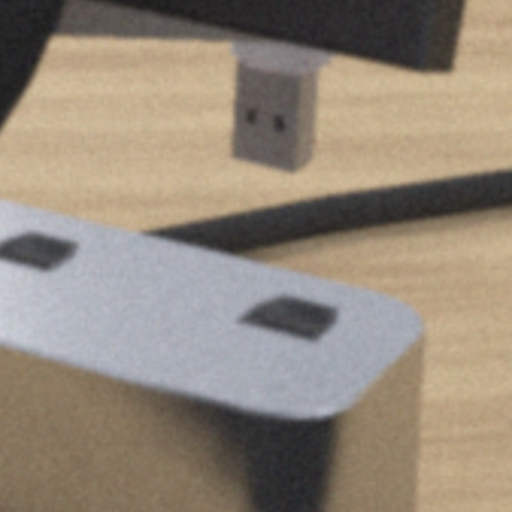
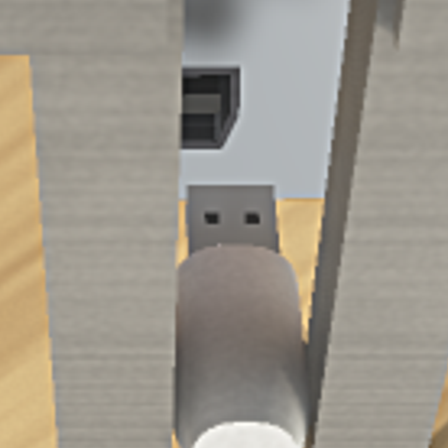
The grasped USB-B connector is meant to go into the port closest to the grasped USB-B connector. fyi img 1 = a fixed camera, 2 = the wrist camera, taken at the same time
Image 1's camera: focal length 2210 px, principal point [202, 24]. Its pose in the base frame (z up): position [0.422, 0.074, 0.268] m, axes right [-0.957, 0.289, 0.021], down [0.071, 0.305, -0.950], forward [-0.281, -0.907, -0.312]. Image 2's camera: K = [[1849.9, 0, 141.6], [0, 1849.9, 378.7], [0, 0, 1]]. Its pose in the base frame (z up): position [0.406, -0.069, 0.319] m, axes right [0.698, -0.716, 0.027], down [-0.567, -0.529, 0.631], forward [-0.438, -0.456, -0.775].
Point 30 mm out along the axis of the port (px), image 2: [204, 284]
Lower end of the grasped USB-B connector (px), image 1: [277, 157]
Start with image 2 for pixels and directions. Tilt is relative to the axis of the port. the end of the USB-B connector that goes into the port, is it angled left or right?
right
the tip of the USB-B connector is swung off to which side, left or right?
right
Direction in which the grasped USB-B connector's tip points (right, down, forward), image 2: [0.00, -0.63, 0.77]
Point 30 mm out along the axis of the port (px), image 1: [302, 69]
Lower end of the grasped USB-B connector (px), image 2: [228, 215]
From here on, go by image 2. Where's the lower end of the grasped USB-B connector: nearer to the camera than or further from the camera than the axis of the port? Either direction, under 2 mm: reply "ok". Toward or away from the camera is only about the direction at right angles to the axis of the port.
ok
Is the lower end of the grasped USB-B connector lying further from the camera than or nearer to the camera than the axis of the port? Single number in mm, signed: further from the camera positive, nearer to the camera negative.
+0.5
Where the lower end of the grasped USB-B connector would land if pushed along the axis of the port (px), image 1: [272, 310]
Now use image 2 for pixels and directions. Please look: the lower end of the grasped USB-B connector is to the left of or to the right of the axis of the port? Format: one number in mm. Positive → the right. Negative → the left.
+2.8
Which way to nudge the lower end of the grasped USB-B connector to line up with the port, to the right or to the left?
Left
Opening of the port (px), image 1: [293, 316]
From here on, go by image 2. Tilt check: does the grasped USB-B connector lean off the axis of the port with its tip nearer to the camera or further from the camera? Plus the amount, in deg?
0 degrees
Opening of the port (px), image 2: [188, 108]
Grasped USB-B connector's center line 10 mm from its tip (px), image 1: [282, 73]
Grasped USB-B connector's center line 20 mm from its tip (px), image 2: [237, 349]
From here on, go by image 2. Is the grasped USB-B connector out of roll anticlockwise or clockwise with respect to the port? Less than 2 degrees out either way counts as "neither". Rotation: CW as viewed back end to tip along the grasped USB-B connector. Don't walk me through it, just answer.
neither
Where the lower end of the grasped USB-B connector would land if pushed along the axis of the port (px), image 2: [216, 110]
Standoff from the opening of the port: 18.9 mm
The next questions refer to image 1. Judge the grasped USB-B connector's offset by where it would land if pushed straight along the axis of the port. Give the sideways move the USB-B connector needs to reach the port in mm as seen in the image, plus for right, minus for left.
+2.4 mm
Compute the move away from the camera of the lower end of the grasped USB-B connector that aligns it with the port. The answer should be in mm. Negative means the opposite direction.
-1.4
